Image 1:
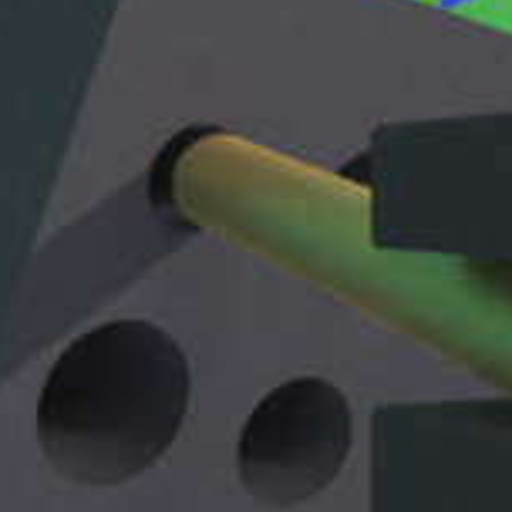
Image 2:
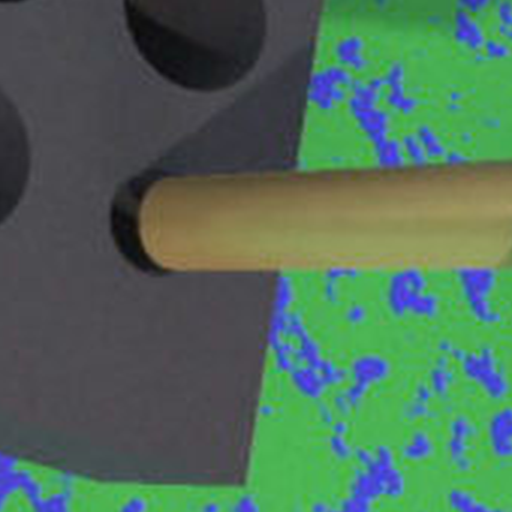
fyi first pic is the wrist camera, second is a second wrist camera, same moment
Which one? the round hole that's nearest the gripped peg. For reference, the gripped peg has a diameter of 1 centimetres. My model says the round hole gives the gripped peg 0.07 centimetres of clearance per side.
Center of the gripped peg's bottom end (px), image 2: (171, 223)
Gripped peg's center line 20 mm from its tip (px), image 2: (316, 219)
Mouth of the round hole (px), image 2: (156, 222)

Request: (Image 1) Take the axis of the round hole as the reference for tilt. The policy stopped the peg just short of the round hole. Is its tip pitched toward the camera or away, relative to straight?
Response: Its tip is pitched away from the camera.

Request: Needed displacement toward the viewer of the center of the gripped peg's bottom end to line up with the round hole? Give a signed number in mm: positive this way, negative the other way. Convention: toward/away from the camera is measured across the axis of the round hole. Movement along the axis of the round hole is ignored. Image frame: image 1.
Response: 0.0
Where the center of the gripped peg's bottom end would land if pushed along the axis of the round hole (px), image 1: (198, 173)
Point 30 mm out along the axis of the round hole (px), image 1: (390, 262)
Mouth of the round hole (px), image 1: (195, 178)
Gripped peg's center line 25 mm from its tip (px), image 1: (316, 227)
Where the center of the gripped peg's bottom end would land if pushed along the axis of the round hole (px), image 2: (154, 227)

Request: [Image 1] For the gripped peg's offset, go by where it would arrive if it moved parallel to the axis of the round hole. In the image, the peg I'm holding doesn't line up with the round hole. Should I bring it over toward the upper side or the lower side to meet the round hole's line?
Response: lower

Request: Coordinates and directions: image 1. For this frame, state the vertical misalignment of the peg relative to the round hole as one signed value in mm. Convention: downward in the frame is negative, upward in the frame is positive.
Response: +0.7 mm
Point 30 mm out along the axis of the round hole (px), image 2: (311, 181)
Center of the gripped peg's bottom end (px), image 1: (219, 181)
